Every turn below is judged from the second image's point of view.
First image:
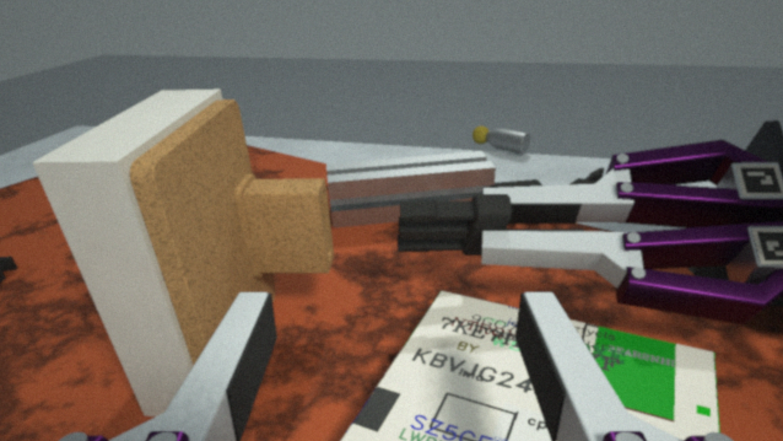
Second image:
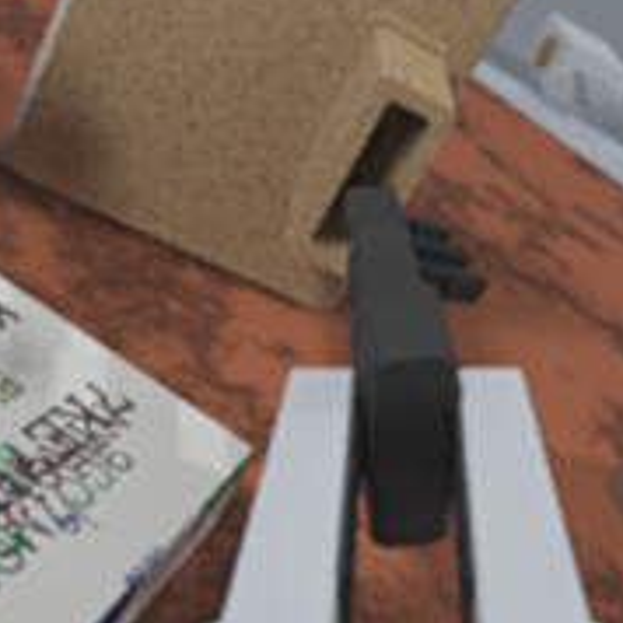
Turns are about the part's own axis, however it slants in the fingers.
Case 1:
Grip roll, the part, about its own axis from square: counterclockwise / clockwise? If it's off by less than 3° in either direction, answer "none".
none
